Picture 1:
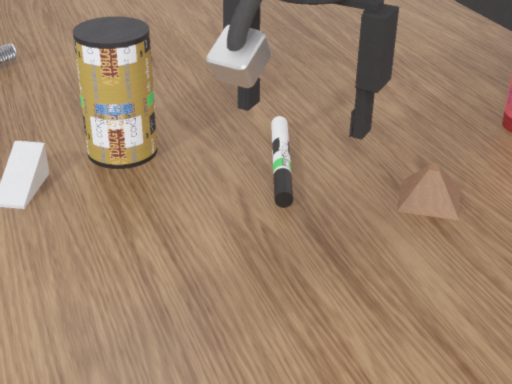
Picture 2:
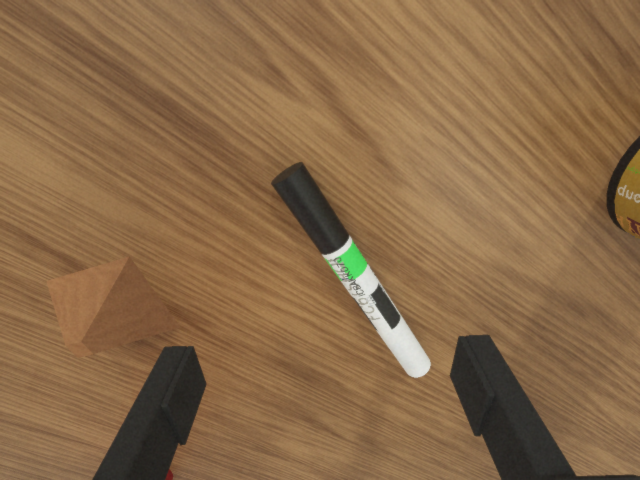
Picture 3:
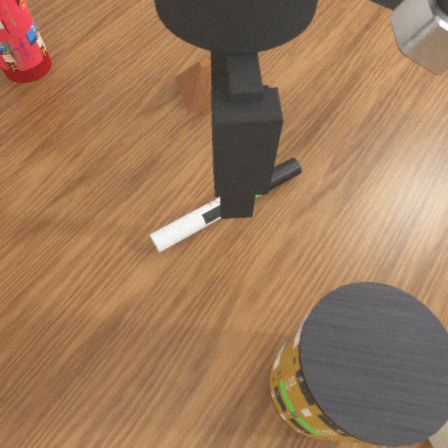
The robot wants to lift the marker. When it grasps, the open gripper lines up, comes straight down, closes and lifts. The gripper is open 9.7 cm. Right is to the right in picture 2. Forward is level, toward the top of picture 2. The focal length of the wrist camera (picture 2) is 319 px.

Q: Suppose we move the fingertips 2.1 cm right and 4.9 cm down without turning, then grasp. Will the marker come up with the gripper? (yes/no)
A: yes
